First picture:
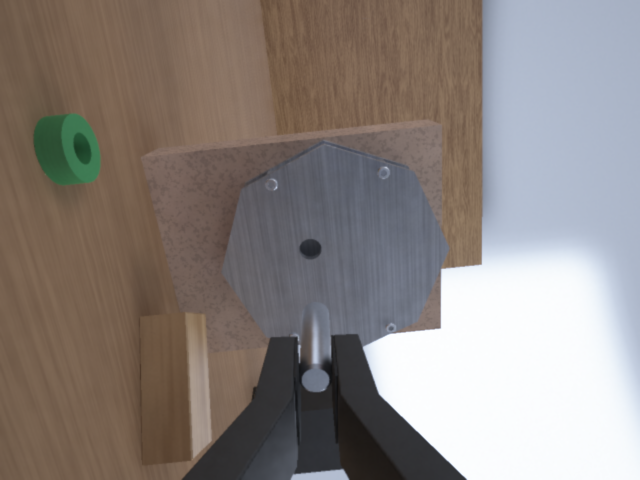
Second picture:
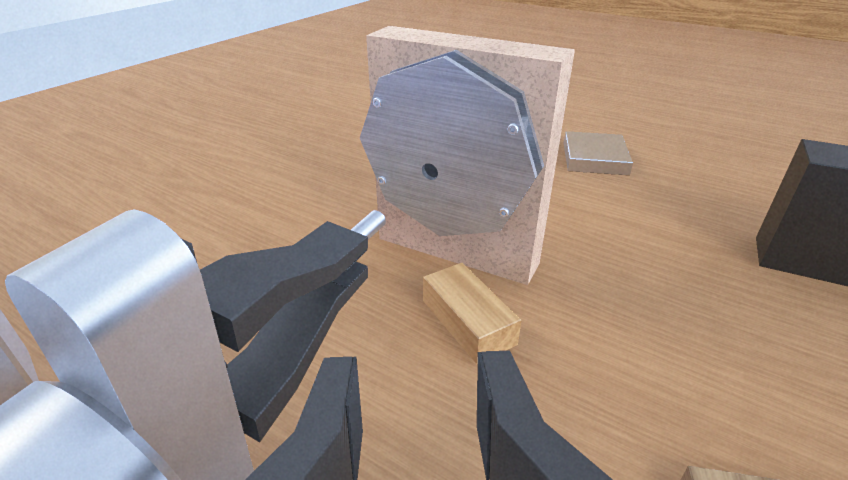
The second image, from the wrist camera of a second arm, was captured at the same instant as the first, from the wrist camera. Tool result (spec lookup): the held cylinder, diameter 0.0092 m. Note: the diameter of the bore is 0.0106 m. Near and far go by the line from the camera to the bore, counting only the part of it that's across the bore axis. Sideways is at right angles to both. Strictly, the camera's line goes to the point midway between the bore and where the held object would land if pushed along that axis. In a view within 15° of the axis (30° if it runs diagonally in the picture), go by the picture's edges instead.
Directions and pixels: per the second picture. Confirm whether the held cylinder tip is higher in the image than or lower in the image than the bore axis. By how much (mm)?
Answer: higher, 0.4 mm
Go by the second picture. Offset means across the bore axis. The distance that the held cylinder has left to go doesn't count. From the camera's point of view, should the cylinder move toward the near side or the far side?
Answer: Toward the far side.
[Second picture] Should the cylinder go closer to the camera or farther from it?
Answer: Farther
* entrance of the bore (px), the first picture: (310, 249)
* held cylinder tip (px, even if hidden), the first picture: (315, 312)
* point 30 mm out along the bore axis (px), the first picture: (311, 277)
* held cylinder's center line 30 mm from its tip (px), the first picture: (315, 365)
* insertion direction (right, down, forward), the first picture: [-0.03, -0.36, 0.93]
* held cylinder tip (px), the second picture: (379, 217)
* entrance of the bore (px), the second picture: (429, 171)
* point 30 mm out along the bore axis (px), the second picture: (404, 195)
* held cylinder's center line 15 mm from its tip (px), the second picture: (361, 233)
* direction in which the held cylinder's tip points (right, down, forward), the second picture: [0.49, -0.52, 0.70]
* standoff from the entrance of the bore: 56.6 mm
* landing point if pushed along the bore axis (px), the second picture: (430, 170)
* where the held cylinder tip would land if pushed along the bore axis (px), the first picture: (312, 249)
